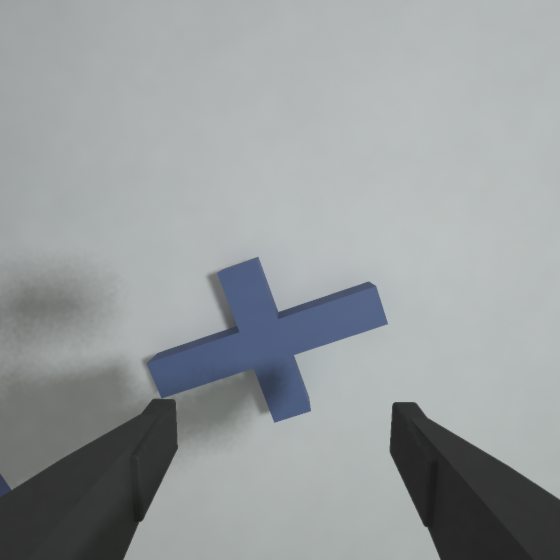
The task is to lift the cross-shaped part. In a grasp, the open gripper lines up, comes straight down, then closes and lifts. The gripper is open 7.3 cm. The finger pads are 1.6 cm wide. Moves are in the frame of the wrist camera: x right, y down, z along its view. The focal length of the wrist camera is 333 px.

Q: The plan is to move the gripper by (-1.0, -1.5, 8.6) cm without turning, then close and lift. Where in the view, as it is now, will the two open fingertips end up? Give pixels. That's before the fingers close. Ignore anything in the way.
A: (204, 338) and (326, 339)

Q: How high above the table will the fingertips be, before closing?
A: 0.7 cm

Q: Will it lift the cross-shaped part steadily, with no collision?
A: No.
